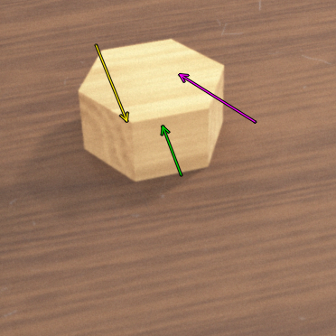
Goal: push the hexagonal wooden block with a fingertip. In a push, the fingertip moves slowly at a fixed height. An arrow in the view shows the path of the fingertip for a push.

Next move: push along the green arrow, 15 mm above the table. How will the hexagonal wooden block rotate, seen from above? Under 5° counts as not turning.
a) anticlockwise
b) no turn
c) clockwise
b
